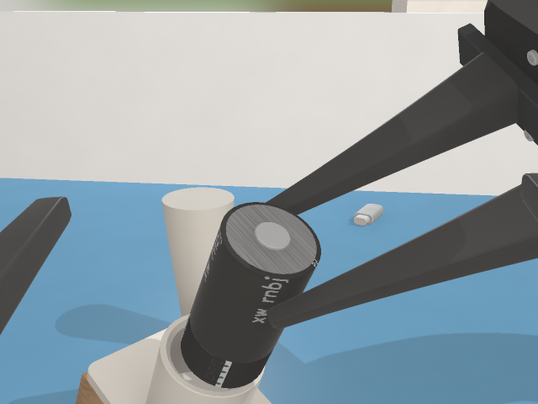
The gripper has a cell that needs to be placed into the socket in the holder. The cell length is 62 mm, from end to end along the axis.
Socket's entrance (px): [214, 351]
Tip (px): [223, 349]
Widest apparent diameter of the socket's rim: 86 px
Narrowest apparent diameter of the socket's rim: 67 px
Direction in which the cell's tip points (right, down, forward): [-0.29, 0.73, 0.62]
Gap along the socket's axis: 6 mm
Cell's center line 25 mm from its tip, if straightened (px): [239, 302]
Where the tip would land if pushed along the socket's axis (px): [220, 359]
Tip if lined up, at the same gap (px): [217, 340]
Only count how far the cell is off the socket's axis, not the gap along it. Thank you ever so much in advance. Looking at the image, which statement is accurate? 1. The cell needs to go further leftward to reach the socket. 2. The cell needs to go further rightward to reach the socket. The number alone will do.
1
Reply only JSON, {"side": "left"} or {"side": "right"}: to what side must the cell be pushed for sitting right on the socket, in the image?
{"side": "left"}
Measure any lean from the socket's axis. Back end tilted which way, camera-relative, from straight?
Toward the camera.
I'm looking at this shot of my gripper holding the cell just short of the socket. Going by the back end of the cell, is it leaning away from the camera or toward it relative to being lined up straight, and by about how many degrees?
Toward the camera, 5°
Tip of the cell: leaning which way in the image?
Left
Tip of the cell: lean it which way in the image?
Right
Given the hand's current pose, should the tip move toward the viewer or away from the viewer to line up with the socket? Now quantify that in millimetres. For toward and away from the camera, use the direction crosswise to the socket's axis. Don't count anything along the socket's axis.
3 mm away
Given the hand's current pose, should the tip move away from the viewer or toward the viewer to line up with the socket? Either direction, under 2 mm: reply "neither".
Away
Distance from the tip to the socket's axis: 4 mm
